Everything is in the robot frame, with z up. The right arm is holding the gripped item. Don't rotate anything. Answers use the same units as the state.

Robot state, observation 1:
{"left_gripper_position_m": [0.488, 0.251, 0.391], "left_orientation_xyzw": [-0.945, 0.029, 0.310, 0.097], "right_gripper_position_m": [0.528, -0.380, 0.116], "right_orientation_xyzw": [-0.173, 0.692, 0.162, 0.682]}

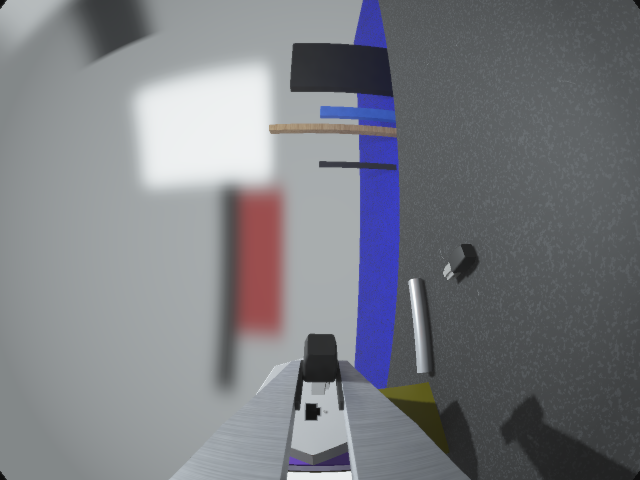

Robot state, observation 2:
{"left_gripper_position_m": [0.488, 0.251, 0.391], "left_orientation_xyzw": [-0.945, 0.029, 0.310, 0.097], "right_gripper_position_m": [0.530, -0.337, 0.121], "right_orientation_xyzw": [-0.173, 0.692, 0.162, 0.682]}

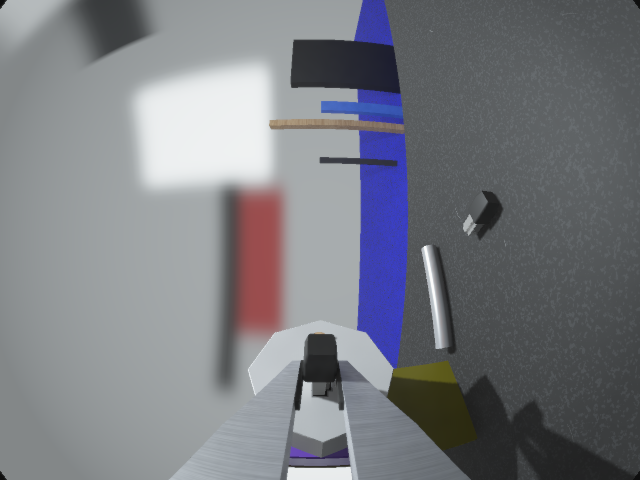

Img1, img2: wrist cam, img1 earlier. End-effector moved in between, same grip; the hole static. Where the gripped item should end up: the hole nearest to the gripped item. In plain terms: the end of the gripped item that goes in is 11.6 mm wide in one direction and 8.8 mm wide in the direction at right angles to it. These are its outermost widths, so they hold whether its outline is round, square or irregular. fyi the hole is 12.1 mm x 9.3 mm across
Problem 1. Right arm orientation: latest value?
[-0.173, 0.692, 0.162, 0.682]
